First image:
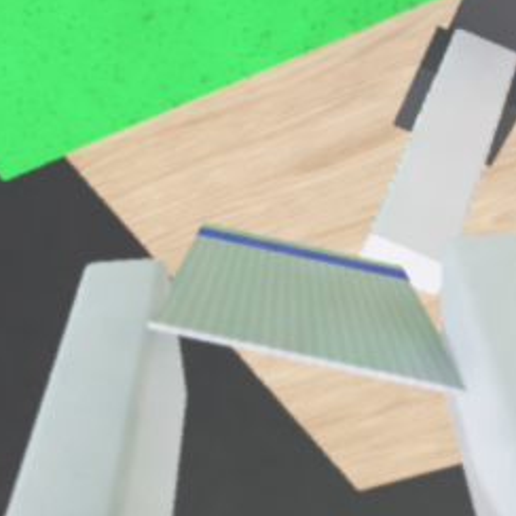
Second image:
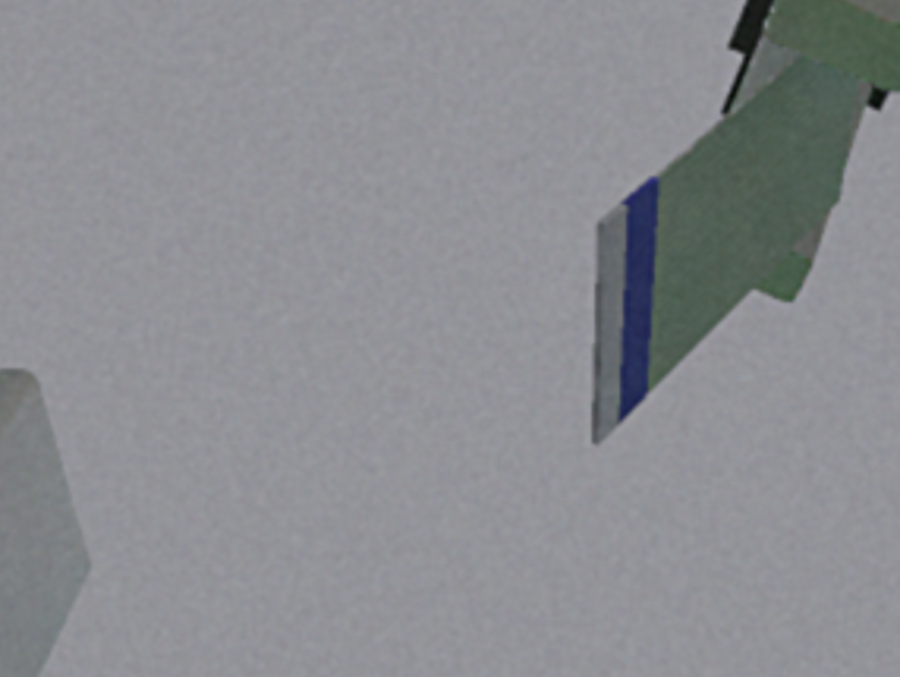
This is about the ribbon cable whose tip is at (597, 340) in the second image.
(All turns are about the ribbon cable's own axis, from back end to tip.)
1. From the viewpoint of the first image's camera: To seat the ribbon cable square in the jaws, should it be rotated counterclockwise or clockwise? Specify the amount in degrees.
Counterclockwise, 17°
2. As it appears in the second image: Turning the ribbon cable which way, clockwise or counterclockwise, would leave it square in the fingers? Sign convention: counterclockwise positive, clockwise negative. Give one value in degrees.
-17
